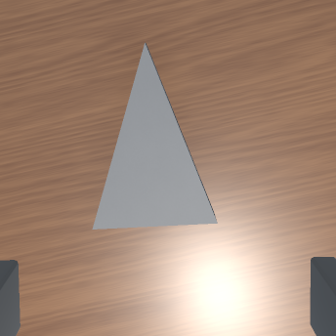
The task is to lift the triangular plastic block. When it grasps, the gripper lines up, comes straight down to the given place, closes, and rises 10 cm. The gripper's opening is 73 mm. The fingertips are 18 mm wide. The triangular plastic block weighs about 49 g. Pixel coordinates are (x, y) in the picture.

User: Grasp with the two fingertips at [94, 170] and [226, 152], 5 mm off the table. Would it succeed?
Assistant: Yes.
